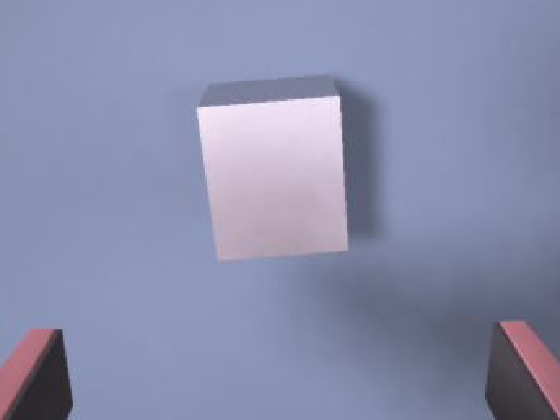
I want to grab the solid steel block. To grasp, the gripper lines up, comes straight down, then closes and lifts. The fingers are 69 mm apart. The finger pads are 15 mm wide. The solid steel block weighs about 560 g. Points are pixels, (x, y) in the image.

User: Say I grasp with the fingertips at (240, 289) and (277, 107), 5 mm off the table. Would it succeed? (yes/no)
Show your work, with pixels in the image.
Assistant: Way in: a finger hits the solid steel block at (253, 126).
Answer: no
